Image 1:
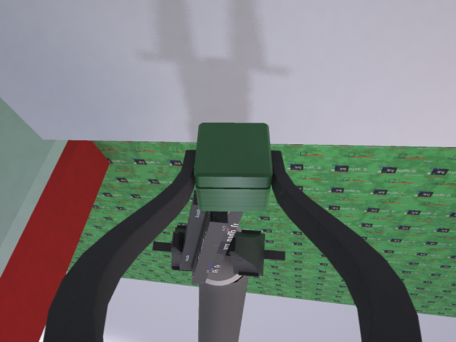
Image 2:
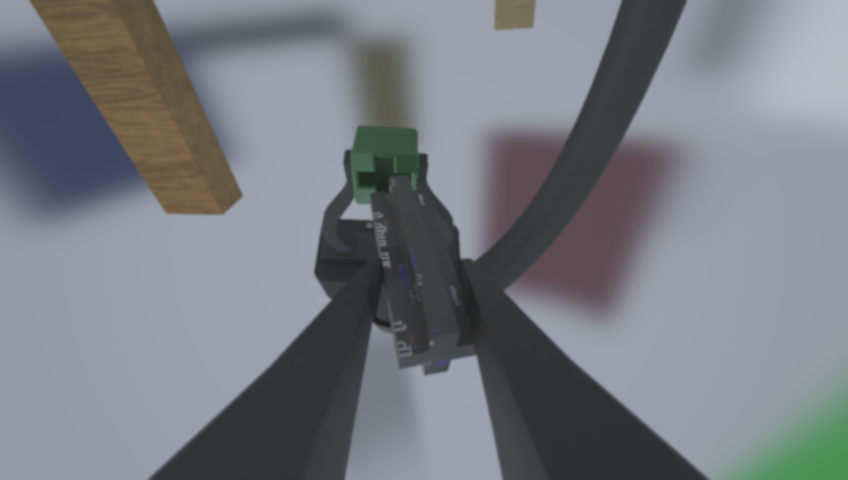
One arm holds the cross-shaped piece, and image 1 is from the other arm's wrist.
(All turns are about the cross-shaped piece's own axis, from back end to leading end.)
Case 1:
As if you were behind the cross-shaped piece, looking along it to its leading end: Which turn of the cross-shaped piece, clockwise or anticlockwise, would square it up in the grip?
anticlockwise

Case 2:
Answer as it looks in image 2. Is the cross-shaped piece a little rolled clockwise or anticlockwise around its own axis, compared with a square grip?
clockwise

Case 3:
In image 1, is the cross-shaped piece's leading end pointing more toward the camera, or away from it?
toward
